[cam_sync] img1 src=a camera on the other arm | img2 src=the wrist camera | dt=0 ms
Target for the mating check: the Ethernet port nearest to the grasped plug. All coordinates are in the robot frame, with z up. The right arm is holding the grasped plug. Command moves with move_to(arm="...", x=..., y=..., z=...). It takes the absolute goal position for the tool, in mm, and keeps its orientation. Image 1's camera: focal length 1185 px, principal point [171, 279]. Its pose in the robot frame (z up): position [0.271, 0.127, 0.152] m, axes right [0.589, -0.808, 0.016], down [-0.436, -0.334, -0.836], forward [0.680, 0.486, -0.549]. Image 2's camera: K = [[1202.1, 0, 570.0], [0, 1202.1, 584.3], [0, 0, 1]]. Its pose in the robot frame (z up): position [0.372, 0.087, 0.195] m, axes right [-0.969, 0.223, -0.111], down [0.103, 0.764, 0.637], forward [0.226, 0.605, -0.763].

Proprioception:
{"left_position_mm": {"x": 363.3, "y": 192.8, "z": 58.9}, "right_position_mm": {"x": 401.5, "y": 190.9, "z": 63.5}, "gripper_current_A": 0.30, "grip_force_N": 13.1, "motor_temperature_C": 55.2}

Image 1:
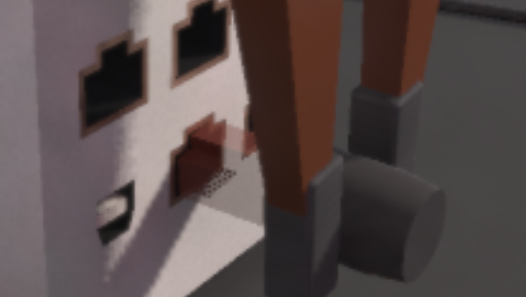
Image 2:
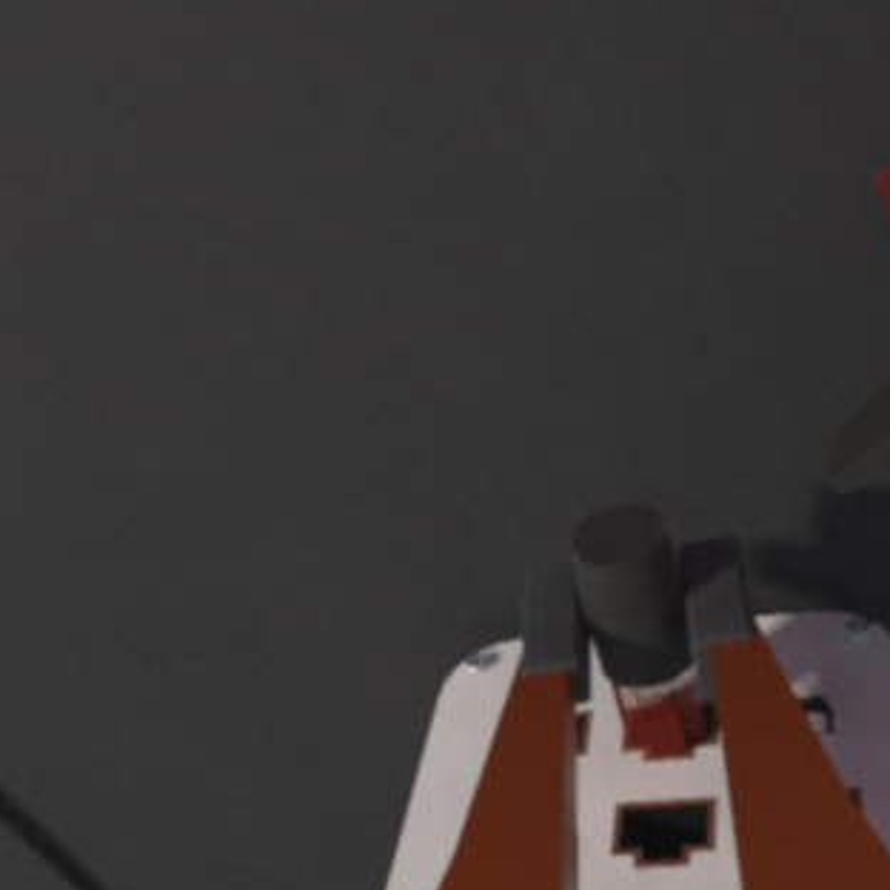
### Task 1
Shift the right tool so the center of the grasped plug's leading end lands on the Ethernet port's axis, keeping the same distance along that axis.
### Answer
move_to(arm="right", x=401.0, y=190.9, z=63.0)
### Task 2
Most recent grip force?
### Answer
13.1 N
